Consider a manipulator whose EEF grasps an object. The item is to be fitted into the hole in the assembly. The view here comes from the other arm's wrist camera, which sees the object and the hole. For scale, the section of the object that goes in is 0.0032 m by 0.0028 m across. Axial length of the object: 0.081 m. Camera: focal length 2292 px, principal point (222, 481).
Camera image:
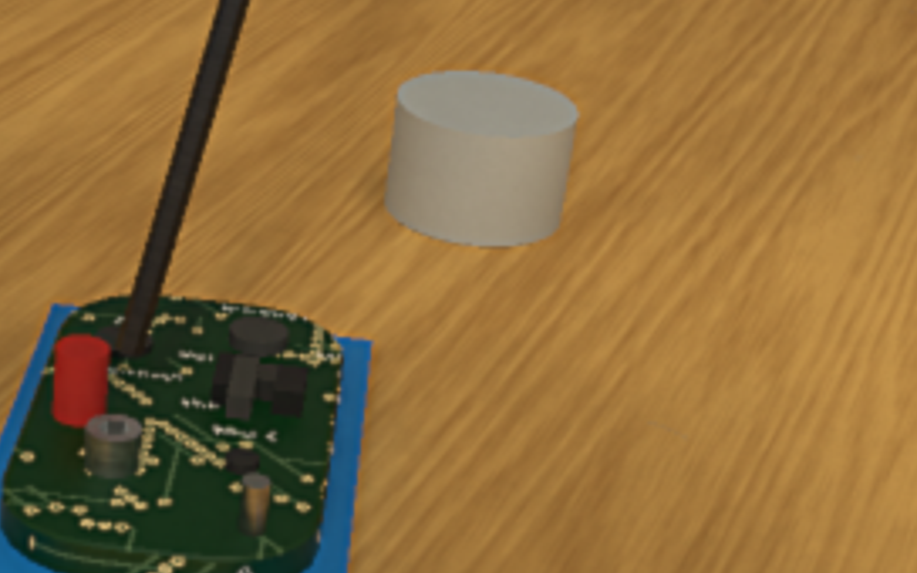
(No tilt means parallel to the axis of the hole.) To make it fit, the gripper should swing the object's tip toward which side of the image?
Right
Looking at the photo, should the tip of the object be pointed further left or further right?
It should be pointed further right.
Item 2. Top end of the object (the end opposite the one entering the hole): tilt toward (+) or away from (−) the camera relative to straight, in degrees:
-7°
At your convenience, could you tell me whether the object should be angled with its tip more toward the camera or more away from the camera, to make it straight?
Away
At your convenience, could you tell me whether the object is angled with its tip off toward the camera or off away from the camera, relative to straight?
Toward
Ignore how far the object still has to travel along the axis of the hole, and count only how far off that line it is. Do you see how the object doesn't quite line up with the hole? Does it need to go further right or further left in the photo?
It needs to go further left.
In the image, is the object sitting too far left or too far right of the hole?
Right
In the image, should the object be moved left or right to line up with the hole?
Left
